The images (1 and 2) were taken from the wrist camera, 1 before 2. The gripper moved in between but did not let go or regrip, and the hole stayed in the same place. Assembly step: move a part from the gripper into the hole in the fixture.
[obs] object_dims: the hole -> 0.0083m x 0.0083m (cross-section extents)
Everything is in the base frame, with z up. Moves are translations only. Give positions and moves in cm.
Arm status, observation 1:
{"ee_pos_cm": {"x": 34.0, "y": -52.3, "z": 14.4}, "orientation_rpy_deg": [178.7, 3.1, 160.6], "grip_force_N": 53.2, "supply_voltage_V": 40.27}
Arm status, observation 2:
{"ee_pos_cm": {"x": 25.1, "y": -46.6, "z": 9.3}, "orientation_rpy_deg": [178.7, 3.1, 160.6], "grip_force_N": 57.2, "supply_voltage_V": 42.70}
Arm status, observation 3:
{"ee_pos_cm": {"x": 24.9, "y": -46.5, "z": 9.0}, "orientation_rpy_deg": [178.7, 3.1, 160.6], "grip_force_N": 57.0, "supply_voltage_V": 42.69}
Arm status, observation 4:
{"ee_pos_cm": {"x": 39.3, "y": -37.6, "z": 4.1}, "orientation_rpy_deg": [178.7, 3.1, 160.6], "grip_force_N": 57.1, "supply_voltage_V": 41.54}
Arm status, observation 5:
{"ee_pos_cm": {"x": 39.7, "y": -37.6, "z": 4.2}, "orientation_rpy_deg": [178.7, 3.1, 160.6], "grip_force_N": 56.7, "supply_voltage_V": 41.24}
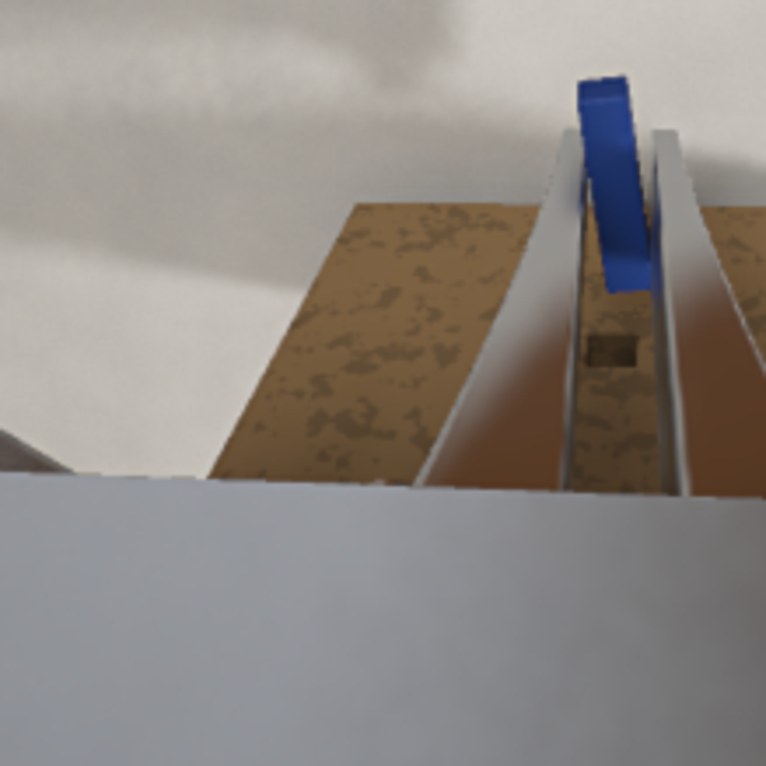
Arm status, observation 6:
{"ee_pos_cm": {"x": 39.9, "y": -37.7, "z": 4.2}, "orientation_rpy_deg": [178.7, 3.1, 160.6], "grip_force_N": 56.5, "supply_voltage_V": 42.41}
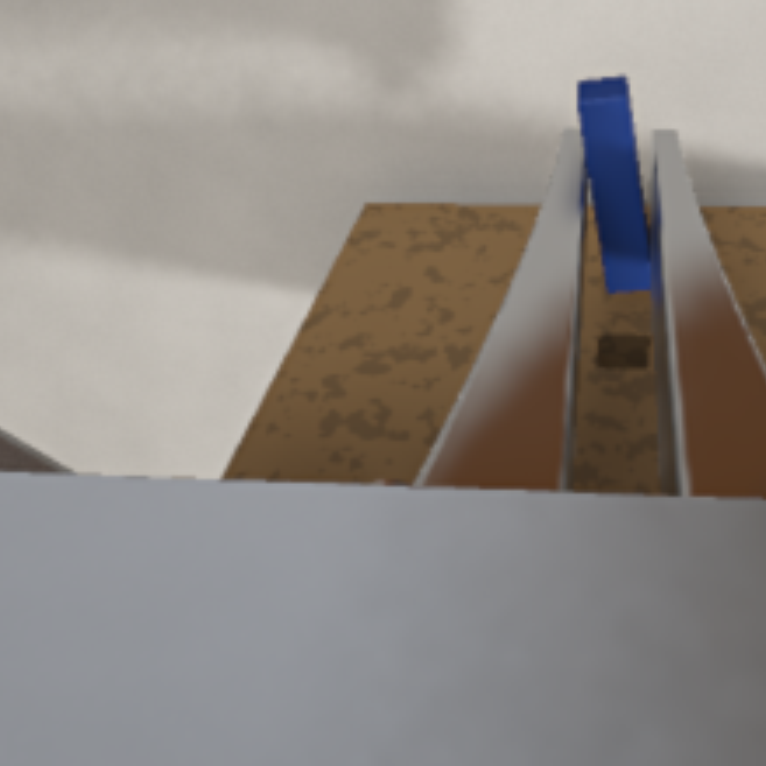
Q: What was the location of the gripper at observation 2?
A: {"x": 25.1, "y": -46.6, "z": 9.3}
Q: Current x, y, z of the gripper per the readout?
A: {"x": 39.9, "y": -37.7, "z": 4.2}
